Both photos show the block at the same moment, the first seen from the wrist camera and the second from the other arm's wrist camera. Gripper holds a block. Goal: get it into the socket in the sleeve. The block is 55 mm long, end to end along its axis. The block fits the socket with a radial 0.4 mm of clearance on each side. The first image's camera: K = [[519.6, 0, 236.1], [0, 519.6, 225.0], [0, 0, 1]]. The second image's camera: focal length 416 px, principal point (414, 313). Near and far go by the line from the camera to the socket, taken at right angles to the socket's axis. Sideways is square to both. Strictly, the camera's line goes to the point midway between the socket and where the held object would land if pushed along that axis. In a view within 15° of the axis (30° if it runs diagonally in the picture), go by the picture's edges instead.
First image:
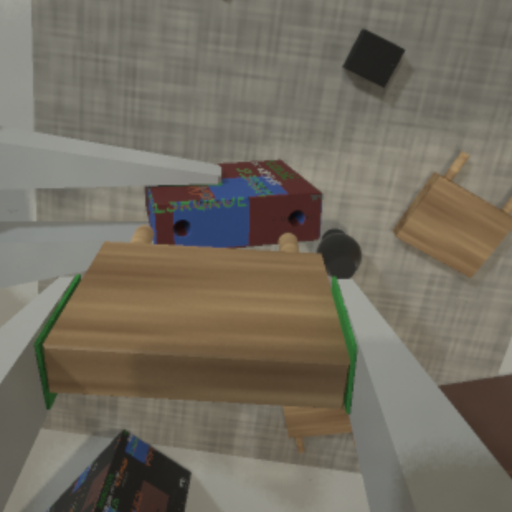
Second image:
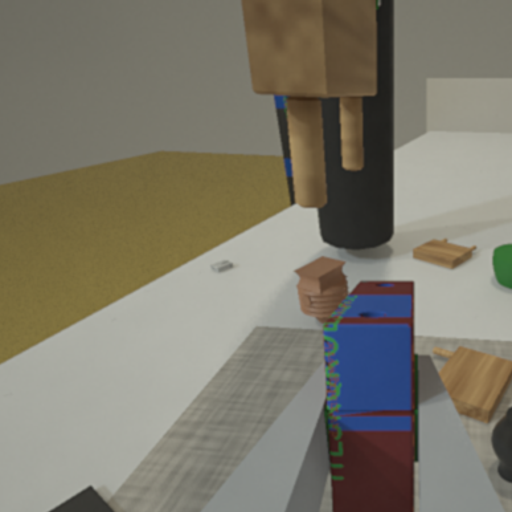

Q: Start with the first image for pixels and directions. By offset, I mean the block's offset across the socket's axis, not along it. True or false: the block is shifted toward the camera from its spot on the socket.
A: True
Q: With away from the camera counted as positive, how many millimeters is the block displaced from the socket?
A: -12.5 mm
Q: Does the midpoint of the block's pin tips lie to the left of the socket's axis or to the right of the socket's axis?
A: Left
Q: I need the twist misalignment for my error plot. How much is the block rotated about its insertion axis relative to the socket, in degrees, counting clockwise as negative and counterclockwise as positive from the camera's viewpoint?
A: -2.7°
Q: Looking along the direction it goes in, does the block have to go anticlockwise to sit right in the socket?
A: Yes
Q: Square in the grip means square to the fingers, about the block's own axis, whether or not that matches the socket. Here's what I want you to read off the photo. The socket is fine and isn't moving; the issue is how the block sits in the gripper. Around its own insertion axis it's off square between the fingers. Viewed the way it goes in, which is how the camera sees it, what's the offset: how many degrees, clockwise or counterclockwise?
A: 3.1 degrees clockwise
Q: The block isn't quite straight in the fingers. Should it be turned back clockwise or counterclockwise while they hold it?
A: It should be turned back counterclockwise, 3.1 degrees.
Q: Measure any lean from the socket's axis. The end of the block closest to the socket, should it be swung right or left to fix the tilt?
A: It should be swung left.
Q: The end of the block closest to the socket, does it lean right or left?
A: It leans right.
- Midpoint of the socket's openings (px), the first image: (241, 223)
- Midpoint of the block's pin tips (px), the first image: (216, 236)
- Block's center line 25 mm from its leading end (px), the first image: (209, 285)
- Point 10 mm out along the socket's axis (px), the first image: (249, 235)
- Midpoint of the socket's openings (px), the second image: (380, 296)
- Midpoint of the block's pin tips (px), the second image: (336, 183)
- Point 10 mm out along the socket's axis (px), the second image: (379, 255)
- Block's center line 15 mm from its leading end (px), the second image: (332, 99)
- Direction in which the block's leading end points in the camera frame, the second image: [-0.04, 0.88, 0.47]
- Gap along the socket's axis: 25.6 mm
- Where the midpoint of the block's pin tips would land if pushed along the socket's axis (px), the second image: (341, 308)
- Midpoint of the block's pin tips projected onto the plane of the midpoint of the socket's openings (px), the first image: (199, 204)
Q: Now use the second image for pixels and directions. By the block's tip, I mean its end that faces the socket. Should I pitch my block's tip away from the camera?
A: No.
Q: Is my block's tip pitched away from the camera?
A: Yes.
